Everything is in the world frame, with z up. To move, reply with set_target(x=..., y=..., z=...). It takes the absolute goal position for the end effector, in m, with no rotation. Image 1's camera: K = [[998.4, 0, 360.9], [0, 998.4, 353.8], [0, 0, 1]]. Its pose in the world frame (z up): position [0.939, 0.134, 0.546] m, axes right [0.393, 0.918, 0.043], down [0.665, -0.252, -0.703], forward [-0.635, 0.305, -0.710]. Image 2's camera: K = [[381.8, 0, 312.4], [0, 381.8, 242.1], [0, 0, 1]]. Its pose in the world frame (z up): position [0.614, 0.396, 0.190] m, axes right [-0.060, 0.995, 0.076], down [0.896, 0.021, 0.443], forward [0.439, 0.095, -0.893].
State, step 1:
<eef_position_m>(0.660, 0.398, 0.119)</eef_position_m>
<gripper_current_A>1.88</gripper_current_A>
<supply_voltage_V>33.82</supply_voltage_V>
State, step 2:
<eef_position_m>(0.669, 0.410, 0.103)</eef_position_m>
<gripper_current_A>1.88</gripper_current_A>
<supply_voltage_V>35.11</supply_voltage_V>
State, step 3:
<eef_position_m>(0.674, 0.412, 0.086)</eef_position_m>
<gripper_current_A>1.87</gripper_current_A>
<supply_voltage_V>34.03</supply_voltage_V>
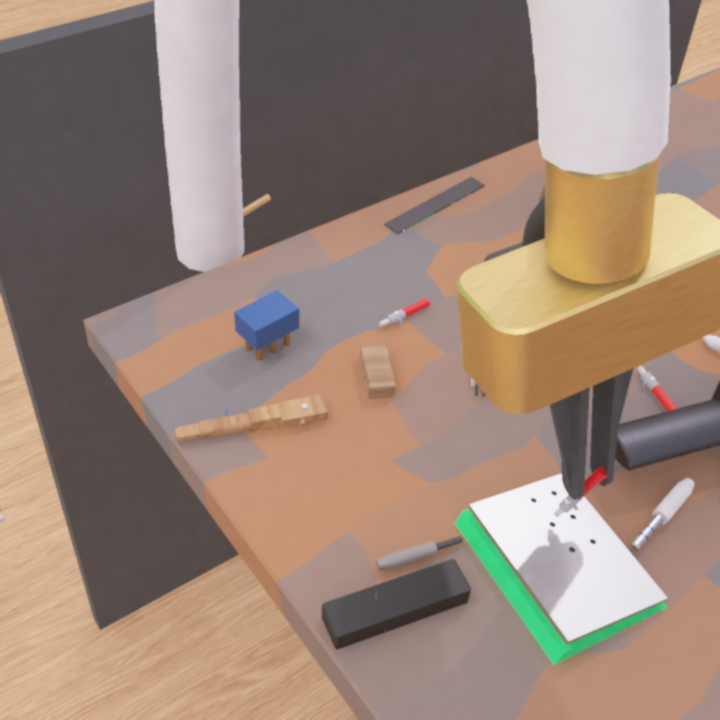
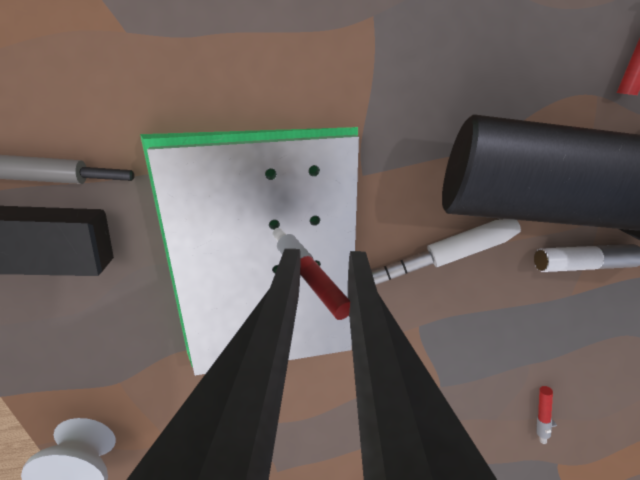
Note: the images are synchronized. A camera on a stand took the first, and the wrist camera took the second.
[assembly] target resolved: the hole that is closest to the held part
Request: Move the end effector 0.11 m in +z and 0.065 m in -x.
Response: set_target(x=0.609, y=0.412, z=0.196)
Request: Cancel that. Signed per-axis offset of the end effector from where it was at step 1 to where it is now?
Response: (0.014, 0.014, -0.033)
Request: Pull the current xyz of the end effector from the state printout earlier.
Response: (0.674, 0.412, 0.086)
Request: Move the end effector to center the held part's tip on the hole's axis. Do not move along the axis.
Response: set_target(x=0.675, y=0.412, z=0.086)
